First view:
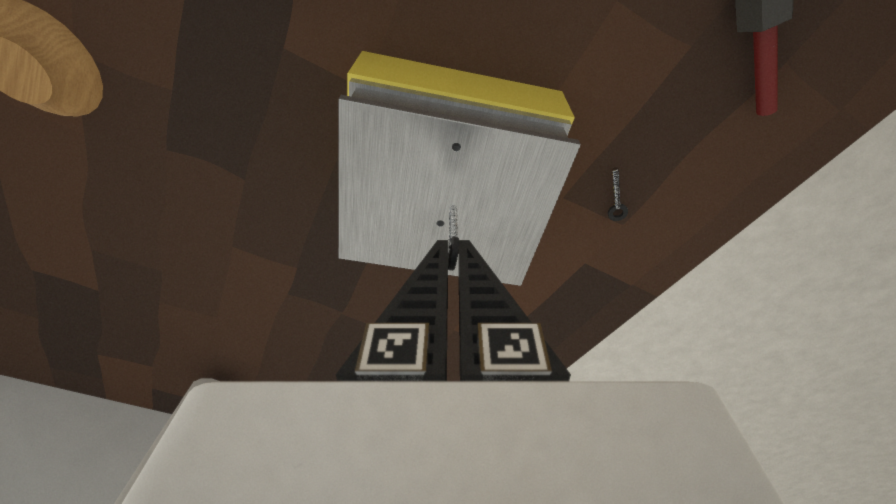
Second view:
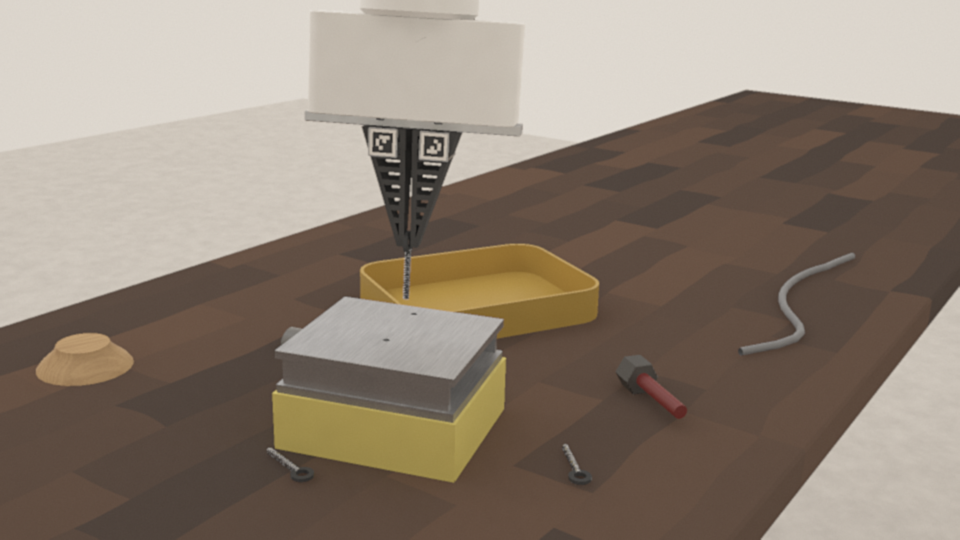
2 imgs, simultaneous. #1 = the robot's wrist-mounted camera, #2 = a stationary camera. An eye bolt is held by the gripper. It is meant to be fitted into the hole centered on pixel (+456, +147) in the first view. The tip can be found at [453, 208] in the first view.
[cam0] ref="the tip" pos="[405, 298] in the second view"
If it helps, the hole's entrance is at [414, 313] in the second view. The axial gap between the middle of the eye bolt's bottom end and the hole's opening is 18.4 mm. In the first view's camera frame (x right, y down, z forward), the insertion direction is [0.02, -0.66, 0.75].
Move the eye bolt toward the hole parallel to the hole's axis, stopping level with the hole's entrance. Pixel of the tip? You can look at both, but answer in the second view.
[405, 326]
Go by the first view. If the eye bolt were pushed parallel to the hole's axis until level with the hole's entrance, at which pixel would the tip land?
[454, 187]
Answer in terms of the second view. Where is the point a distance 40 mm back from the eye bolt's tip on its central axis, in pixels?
[408, 235]
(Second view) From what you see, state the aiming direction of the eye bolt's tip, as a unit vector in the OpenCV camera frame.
[-0.06, 0.97, 0.24]
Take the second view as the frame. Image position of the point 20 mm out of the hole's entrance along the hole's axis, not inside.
[414, 284]
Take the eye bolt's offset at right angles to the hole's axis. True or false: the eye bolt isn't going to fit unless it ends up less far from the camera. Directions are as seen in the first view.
True
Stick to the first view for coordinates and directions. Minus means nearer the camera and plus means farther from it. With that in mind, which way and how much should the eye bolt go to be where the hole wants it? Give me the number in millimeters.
-21.7 mm
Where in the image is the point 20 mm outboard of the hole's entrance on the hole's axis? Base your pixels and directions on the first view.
[455, 168]
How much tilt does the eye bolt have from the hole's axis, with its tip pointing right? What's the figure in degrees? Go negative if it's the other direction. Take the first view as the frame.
-1
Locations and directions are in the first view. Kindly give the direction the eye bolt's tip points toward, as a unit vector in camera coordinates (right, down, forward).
[0.00, -0.59, 0.81]
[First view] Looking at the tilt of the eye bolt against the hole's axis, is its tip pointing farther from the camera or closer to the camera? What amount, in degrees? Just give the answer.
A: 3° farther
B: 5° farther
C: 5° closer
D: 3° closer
B
